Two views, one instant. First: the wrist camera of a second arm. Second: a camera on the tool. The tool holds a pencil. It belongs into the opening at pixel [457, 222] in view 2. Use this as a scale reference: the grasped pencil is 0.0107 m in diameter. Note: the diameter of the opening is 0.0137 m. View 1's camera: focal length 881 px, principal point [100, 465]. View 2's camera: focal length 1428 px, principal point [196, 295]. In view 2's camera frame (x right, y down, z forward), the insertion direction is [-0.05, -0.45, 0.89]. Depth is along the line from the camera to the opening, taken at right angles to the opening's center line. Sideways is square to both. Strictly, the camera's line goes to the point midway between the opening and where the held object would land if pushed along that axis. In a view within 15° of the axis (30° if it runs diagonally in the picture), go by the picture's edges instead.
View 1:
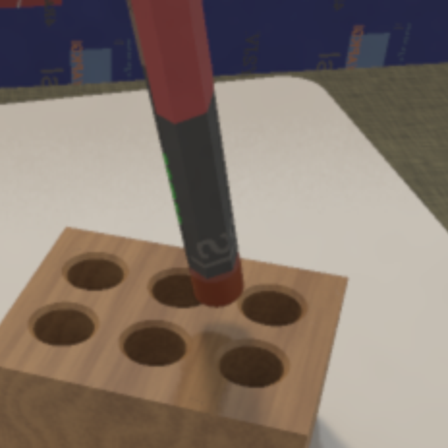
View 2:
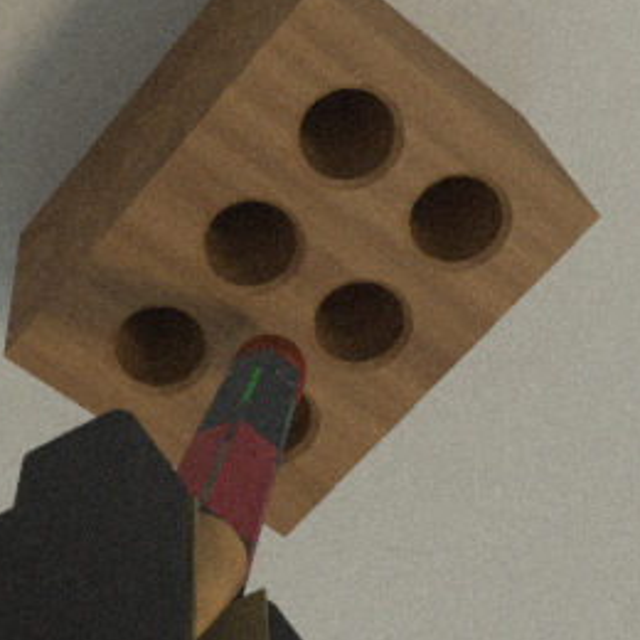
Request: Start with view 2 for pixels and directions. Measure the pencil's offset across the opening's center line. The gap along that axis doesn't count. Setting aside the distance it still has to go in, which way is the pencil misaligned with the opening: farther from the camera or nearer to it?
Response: Farther
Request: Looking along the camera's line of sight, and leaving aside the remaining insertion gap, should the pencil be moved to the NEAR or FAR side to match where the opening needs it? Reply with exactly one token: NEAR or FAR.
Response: NEAR
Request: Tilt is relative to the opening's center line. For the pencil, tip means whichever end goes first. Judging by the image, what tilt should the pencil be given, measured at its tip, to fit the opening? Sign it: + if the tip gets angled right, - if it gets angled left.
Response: -4°
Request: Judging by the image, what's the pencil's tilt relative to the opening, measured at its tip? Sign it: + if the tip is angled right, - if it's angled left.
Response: 4°
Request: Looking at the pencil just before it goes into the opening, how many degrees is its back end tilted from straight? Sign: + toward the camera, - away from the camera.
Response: +20°
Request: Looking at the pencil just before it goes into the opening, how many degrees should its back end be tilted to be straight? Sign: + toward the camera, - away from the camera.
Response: -20°
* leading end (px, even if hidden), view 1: [219, 290]
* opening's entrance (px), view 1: [95, 270]
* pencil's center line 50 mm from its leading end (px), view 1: [184, 104]
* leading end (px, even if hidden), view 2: [270, 369]
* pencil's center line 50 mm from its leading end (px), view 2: [233, 462]
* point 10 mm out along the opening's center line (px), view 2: [473, 252]
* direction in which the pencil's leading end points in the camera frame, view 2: [0.13, -0.16, 0.98]
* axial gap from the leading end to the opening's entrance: 8 mm
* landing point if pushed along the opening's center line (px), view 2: [264, 342]
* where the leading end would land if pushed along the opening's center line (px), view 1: [216, 320]
